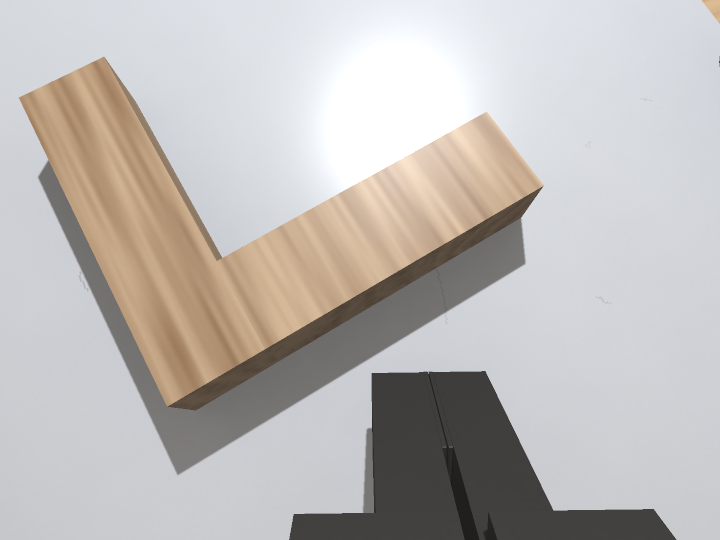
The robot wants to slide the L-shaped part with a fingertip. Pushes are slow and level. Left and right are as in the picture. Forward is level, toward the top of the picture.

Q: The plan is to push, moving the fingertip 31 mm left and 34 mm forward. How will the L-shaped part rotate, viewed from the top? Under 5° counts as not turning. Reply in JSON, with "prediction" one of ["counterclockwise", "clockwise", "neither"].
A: {"prediction": "neither"}

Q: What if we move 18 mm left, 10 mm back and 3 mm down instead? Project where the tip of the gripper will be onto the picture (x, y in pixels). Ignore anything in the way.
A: [347, 460]

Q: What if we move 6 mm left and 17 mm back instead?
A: [403, 492]

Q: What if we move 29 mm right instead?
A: [552, 413]

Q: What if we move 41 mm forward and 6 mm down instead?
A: [419, 252]
